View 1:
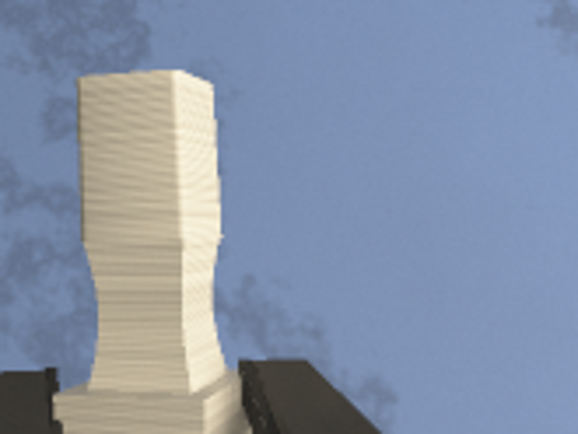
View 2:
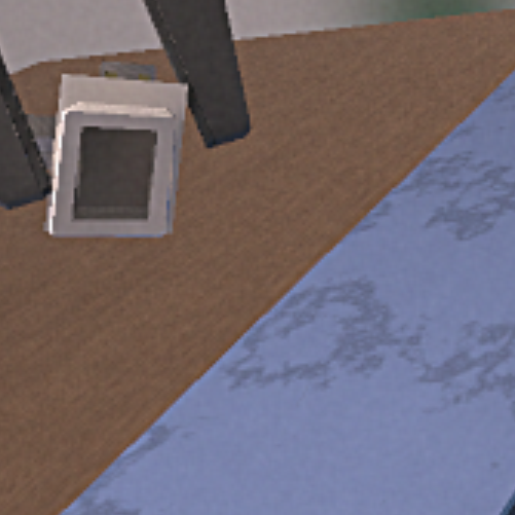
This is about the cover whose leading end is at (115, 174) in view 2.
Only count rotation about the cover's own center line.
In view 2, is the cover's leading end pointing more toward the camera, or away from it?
toward
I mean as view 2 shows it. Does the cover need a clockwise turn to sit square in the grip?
no
